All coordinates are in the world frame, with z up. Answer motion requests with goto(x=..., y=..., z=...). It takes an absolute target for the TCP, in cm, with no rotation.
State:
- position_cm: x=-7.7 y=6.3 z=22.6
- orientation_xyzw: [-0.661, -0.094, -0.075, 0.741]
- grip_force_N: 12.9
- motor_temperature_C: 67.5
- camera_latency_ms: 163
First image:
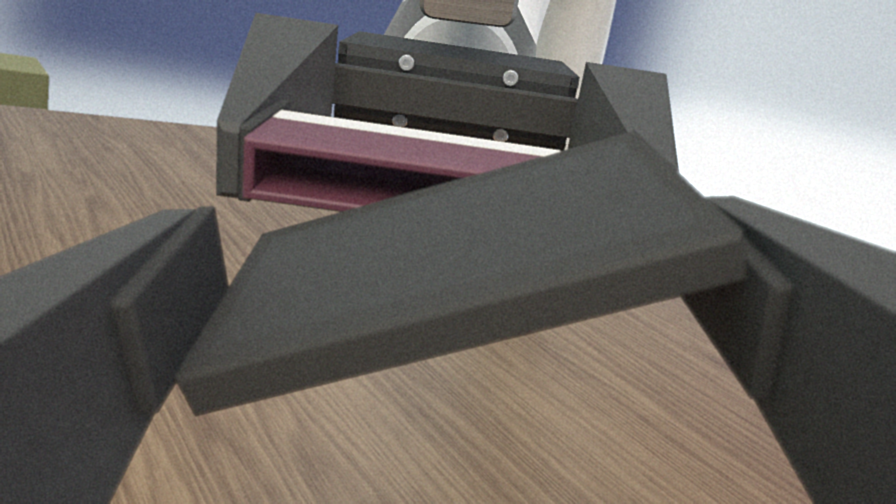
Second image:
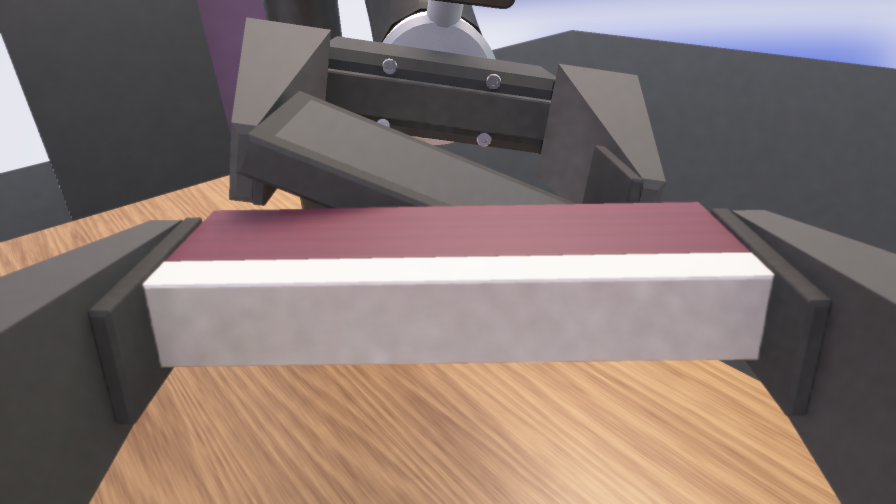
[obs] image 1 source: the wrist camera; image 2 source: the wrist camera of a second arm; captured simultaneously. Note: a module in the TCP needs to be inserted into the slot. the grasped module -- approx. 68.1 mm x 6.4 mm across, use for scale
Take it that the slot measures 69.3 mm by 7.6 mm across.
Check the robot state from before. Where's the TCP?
x=-7.7 y=6.3 z=22.6
